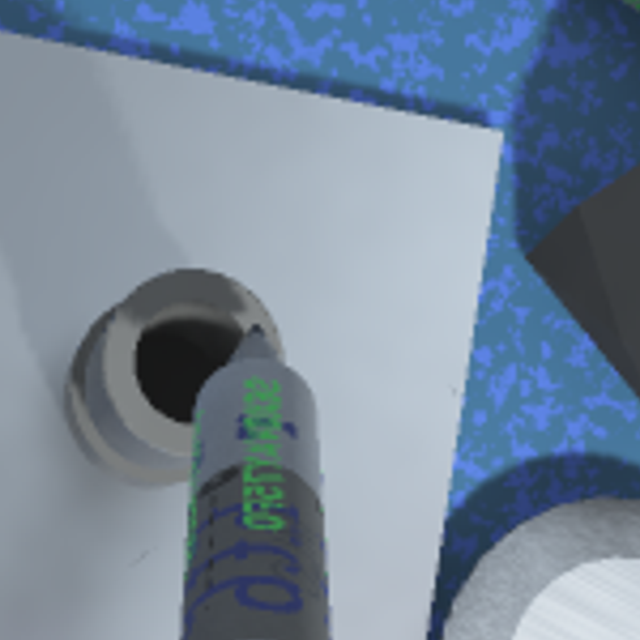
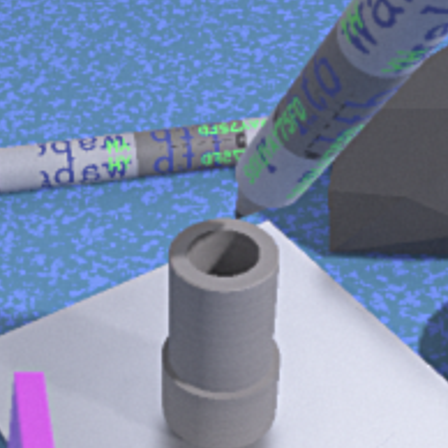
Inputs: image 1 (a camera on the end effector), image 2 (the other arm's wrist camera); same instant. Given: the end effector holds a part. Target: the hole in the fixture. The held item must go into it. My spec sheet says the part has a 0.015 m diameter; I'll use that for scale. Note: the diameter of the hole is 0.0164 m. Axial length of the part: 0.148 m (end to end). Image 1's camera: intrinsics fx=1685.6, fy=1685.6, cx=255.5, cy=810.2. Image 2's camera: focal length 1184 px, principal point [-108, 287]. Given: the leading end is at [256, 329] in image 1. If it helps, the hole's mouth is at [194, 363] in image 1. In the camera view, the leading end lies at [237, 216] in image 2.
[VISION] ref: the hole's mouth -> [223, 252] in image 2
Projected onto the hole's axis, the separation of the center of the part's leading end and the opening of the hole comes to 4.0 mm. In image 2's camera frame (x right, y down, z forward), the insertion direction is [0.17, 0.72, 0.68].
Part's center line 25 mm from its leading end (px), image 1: [256, 411]
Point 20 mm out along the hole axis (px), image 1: [215, 345]
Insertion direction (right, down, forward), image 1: [-0.17, -0.15, 0.97]
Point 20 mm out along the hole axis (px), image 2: [225, 186]
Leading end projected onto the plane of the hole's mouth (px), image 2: [236, 229]
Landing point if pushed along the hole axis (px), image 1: [251, 333]

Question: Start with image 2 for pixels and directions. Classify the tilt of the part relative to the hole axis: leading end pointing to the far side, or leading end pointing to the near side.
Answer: Far side

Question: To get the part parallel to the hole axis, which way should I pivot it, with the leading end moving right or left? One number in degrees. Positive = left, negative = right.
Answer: -14

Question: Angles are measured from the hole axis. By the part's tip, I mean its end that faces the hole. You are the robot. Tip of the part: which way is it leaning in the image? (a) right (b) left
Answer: b

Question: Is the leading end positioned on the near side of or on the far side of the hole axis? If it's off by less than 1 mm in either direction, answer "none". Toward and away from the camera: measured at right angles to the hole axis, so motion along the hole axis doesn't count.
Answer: Far side

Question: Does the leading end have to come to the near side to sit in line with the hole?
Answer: Yes
